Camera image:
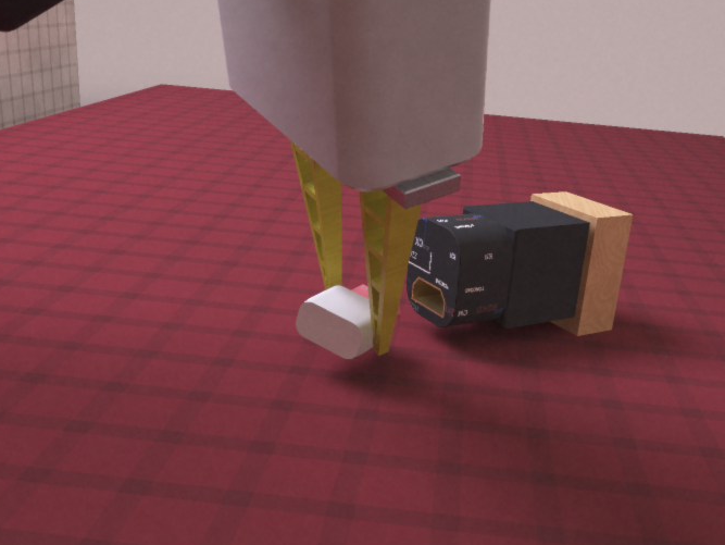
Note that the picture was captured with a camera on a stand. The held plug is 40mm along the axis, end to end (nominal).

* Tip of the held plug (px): [376, 302]
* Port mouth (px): [428, 295]
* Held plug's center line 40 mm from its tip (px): [328, 330]
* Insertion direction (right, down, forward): [0.85, -0.14, 0.51]
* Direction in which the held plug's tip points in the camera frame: [0.43, -0.29, 0.86]
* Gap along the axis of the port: 26 mm
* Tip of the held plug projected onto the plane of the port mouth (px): [428, 295]
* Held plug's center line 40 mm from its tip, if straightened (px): [288, 314]
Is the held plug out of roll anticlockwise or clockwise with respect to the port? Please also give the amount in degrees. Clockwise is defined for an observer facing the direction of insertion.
Clockwise, 13 degrees
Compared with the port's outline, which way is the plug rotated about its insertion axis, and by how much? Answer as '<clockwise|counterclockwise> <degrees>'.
clockwise 13
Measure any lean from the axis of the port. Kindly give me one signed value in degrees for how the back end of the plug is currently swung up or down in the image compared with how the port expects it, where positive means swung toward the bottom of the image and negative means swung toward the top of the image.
+11°
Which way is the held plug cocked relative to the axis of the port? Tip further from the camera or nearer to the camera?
Further
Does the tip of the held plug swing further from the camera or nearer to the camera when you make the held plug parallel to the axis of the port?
Nearer
